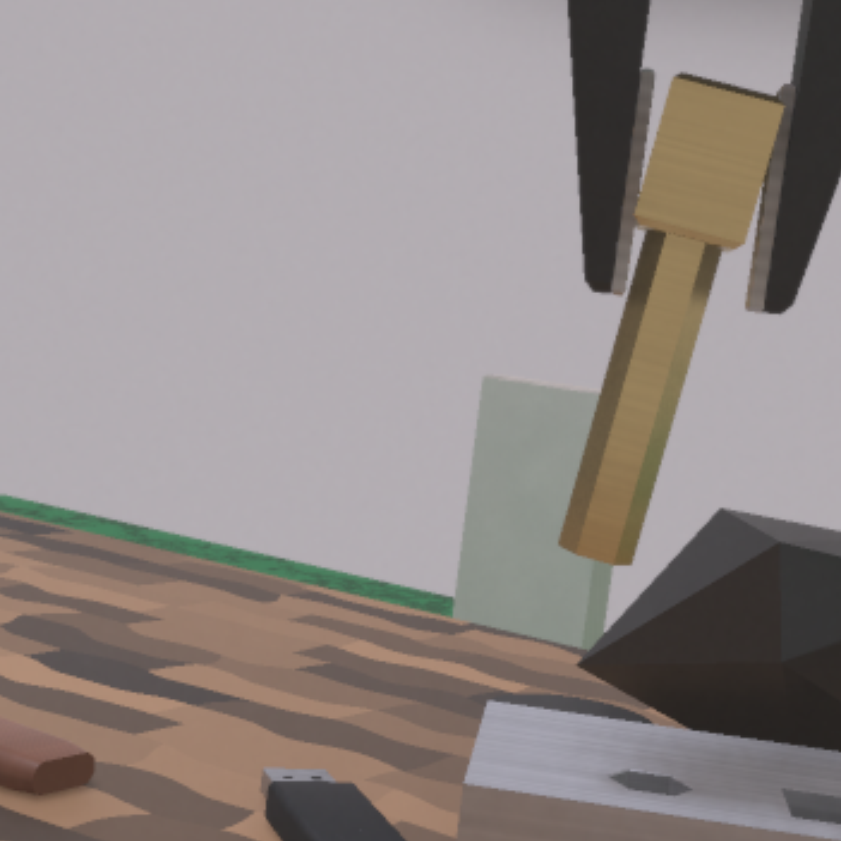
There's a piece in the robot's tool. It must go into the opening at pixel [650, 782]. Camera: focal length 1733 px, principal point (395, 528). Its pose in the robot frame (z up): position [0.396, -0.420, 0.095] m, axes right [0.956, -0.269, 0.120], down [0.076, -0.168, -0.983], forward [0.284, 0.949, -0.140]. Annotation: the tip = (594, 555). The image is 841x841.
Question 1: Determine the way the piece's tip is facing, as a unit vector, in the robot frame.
[-0.13, 0.05, -0.99]
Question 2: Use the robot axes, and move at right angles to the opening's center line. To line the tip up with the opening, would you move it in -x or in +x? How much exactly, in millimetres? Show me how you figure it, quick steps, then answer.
Move right ≈ 12.4 mm, along [0.91, -0.42, 0.00]
Move away from the camera ≈ 5.6 mm, along [0.42, 0.91, 0.00]
x: 12.4 × 0.91 + 5.6 × 0.42 = 13.6 mm
Answer: 13.6 mm +x
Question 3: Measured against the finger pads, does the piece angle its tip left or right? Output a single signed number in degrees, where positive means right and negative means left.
-8
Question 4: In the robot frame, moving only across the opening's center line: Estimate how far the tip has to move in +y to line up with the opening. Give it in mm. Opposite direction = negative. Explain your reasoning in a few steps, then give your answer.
Move right ≈ 12.4 mm, along [0.91, -0.42, 0.00]
Move away from the camera ≈ 5.6 mm, along [0.42, 0.91, 0.00]
y: 12.4 × -0.42 + 5.6 × 0.91 = -0.1 mm
Answer: -0.1
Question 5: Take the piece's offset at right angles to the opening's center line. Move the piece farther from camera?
Yes
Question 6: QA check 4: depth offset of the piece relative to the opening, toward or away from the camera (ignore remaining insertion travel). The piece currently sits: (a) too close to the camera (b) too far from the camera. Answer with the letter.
a
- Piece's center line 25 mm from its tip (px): (643, 382)
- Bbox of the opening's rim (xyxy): [610, 769, 691, 794]
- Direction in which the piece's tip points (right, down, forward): [-0.25, 0.96, 0.15]
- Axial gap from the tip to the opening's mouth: 32.6 mm
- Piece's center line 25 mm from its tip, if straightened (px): (619, 377)
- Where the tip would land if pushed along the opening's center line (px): (563, 778)
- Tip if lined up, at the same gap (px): (683, 562)
